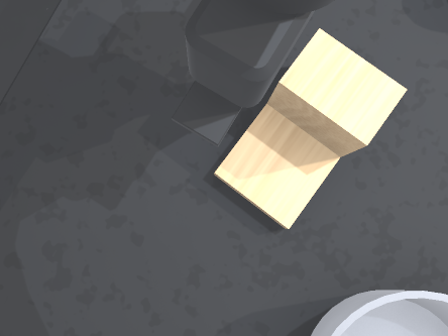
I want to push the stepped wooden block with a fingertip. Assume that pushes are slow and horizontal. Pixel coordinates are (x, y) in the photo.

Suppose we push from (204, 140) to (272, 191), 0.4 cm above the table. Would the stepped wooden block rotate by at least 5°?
Yes.
